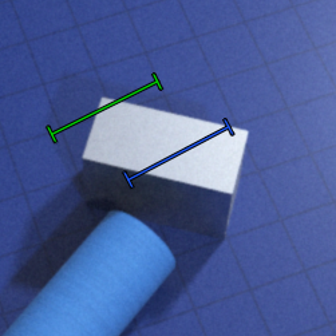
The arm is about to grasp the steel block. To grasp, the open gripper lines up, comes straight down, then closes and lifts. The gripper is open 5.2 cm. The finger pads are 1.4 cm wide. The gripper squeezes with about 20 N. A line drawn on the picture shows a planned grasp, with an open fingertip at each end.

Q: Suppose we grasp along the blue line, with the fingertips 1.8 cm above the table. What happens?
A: A finger hits the steel block on the way in.
